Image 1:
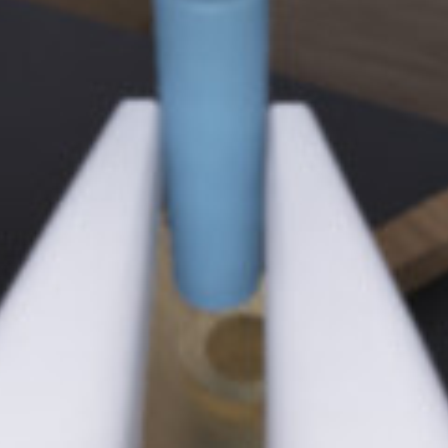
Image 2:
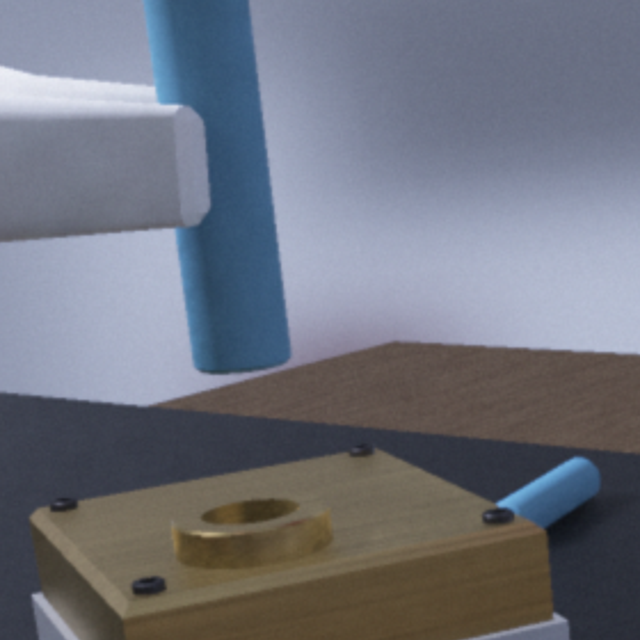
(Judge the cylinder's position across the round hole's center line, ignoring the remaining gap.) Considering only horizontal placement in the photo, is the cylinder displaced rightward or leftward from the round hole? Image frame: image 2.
It's displaced rightward.

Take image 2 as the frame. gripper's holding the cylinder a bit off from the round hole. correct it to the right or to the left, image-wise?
to the left

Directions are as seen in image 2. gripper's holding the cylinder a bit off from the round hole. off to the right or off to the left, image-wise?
to the right

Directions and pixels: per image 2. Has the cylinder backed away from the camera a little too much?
Yes
